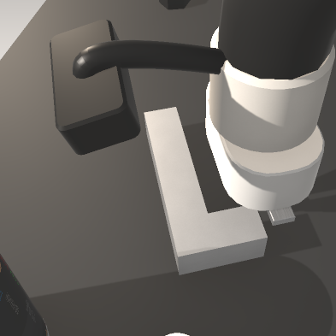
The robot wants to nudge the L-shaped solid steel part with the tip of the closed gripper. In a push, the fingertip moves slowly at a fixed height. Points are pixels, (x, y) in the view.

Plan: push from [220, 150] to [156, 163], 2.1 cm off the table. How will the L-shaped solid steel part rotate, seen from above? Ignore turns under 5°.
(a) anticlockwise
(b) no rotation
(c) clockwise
a
